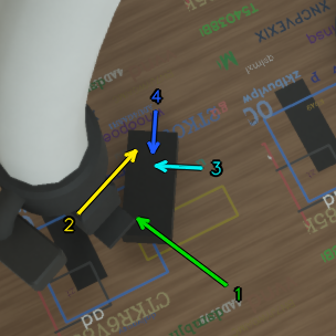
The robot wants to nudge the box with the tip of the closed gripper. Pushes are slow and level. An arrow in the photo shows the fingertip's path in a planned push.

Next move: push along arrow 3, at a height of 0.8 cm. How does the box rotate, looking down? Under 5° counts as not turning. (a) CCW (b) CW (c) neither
a
